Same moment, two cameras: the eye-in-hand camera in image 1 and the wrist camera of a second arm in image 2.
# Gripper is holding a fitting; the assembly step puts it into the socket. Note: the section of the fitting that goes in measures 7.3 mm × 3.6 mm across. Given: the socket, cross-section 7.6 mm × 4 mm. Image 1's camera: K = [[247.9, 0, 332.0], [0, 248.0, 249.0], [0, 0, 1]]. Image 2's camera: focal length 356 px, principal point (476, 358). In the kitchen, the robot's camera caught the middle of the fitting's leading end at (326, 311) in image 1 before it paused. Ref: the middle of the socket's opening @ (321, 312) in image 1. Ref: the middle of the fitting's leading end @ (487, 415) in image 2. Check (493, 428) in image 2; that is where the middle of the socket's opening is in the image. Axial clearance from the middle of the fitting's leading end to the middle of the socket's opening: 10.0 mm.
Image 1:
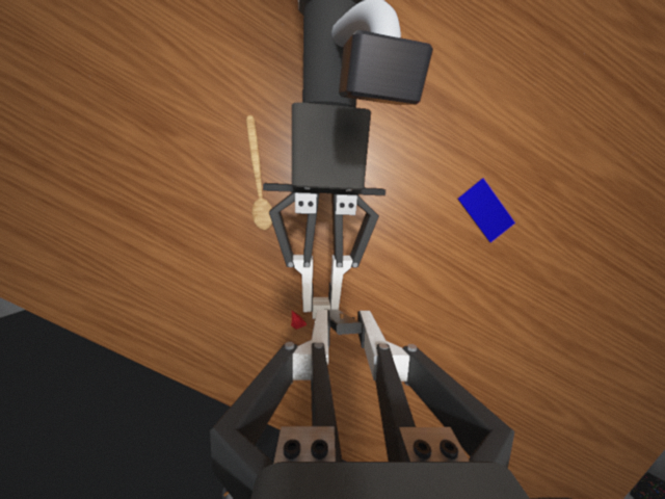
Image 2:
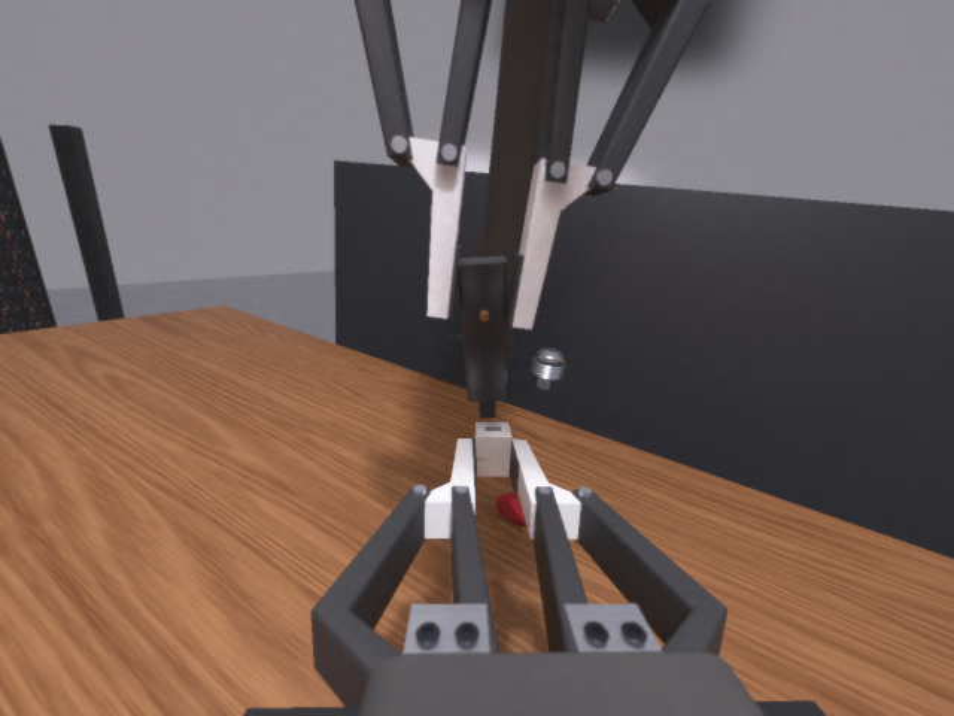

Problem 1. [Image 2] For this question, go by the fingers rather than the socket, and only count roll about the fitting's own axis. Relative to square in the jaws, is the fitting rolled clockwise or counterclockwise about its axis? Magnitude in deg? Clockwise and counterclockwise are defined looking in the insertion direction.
Can't tell exactly from this view: somewhere between 4° clockwise and 30° counterclockwise. I'd look again from closer, or from another side.

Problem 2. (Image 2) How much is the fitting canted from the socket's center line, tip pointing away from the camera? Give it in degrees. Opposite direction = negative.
15

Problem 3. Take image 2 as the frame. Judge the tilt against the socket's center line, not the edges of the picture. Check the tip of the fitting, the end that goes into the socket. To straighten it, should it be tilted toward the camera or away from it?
Toward the camera

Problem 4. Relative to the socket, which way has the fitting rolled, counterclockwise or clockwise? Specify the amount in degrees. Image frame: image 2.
Hard to tell from this view: probably between 27° clockwise and 7° counterclockwise. A closer look or another angle would help.

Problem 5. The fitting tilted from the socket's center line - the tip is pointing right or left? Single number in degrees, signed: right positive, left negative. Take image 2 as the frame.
4

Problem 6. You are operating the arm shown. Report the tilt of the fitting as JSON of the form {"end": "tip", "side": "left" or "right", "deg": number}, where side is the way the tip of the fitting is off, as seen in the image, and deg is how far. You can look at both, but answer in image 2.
{"end": "tip", "side": "right", "deg": 4}

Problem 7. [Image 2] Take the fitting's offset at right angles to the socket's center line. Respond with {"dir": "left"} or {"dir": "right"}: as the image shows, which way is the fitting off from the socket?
{"dir": "left"}

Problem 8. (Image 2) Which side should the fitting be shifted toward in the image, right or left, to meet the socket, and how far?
Right, 3.0 mm

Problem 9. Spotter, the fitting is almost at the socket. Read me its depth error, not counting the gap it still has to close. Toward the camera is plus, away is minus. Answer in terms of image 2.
+5.5 mm

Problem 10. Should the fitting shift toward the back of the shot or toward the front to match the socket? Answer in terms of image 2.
Toward the back

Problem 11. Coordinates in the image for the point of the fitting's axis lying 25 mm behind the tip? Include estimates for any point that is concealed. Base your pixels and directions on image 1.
(332, 315)

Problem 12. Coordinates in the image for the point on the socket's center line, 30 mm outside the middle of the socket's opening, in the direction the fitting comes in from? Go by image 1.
(324, 326)

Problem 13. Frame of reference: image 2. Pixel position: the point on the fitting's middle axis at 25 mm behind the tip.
(486, 373)

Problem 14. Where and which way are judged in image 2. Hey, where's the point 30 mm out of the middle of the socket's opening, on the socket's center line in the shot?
(496, 372)

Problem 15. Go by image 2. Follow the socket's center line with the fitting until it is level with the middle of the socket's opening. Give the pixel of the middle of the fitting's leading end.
(486, 434)

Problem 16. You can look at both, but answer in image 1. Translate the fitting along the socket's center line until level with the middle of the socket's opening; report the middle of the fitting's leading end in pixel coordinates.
(325, 307)
